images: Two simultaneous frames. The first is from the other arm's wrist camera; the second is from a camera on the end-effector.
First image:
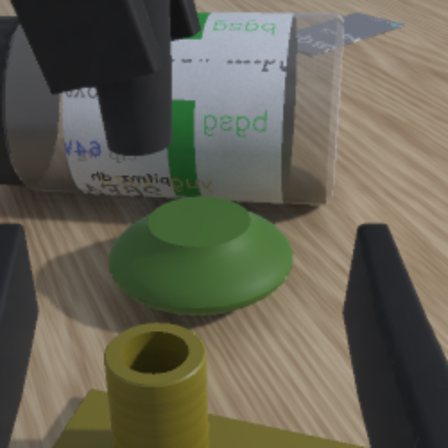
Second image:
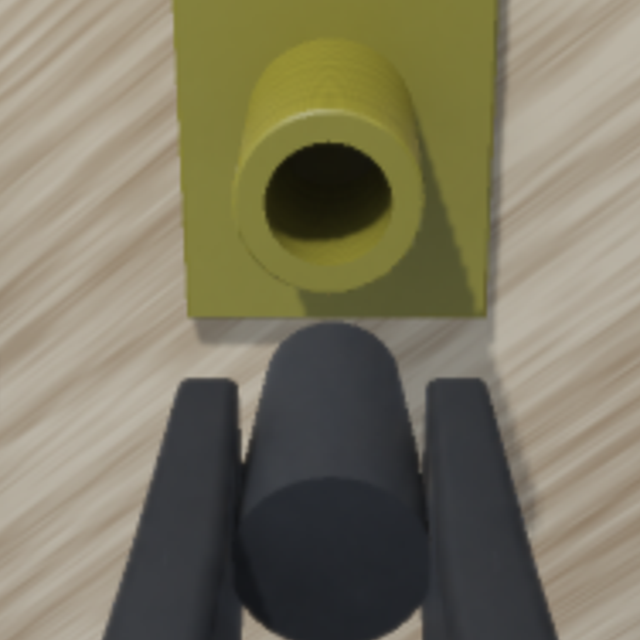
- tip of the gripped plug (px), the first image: [139, 142]
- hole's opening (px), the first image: [154, 352]
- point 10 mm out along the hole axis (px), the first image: [151, 310]
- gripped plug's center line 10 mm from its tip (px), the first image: [133, 85]
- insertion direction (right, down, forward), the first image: [0.05, 0.84, 0.54]
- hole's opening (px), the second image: [328, 204]
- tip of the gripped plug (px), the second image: [332, 383]
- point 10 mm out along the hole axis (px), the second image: [327, 237]
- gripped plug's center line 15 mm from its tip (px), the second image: [331, 475]
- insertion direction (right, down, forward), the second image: [0.04, -0.46, 0.89]
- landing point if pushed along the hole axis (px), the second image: [335, 202]
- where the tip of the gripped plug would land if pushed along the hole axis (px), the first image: [154, 354]
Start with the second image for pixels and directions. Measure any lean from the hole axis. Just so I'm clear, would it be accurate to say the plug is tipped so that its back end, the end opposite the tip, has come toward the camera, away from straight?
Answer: No
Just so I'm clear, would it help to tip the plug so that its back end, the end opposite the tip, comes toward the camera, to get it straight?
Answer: Yes
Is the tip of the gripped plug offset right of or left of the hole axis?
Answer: right
